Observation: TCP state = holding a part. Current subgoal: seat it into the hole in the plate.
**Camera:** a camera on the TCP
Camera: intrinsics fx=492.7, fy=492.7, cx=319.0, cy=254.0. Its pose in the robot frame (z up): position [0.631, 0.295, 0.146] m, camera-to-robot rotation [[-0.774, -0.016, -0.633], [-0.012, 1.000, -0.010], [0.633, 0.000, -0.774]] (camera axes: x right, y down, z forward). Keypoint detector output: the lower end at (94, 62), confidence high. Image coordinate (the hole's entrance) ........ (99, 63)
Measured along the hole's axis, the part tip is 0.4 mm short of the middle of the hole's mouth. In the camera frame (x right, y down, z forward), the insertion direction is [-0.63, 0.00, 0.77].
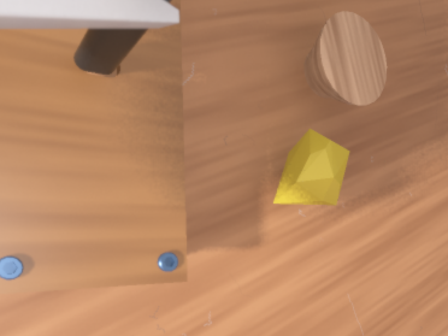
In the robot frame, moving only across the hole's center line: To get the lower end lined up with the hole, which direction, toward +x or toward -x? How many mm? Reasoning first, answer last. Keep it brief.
Move to the right ≈ 1.2 mm, along [-1.00, -0.02, 0.00]
Move toward the bottom of the picture ≈ -0.1 mm, along [-0.02, 1.00, 0.00]
x: 1.2 × -1.0 + -0.1 × -0.02 = -1.2 mm
=> -x, 1.2 mm

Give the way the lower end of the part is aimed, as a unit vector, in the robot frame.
[-0.06, 0.00, -1.00]

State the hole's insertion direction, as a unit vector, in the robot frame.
[0.00, 0.00, -1.00]

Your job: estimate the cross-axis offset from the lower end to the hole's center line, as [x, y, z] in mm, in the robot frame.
[-1.2, -0.1, 0.0]

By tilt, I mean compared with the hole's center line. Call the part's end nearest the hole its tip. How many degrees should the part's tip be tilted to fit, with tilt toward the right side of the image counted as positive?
-3°

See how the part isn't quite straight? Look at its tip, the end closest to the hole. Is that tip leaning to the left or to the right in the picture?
Right
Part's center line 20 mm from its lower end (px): (116, 30)
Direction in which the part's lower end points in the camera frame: [-0.59, 0.00, 0.81]
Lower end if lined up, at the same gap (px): (100, 63)
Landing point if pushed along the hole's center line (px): (94, 62)
